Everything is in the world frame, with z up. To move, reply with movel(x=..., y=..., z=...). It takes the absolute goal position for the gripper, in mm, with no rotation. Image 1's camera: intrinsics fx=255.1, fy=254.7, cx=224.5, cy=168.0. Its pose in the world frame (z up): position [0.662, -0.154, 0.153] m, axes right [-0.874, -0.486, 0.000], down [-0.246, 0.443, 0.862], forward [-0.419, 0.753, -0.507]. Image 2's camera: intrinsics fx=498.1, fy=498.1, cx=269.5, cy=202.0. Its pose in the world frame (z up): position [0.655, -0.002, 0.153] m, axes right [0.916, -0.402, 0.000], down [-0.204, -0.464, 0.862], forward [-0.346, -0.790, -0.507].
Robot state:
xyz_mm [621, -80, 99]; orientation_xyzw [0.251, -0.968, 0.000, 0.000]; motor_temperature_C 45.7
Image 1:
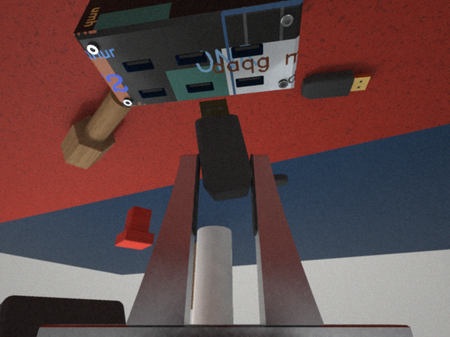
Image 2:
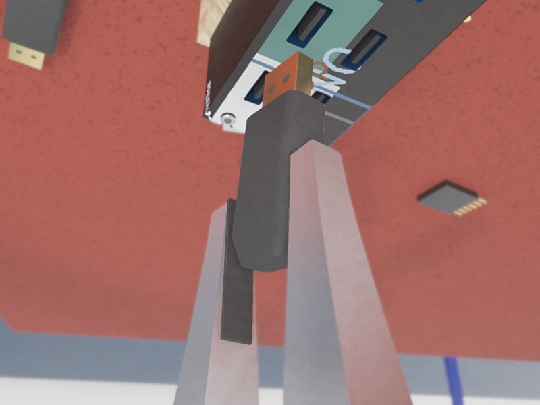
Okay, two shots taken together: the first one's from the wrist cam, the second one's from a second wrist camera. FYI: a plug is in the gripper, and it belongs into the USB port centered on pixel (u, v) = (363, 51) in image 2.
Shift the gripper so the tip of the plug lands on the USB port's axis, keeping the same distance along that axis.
movel(x=636, y=-90, z=99)
